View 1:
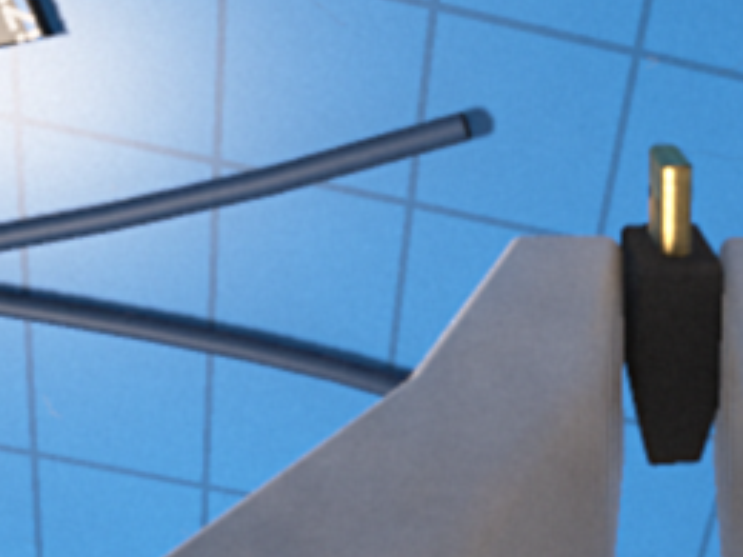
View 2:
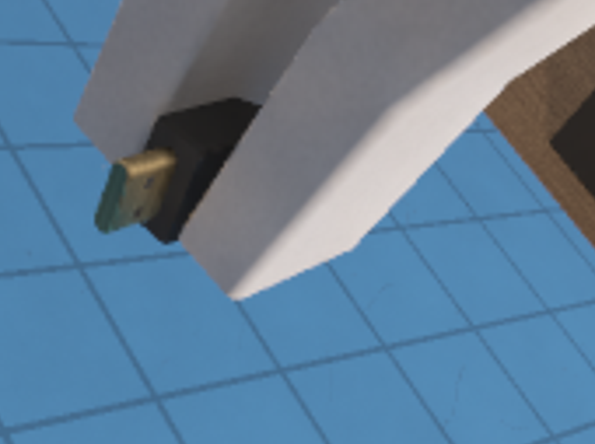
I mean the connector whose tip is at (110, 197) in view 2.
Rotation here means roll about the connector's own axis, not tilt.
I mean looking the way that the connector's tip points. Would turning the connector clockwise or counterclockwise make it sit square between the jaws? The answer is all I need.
Counterclockwise

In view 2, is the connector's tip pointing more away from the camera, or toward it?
Toward
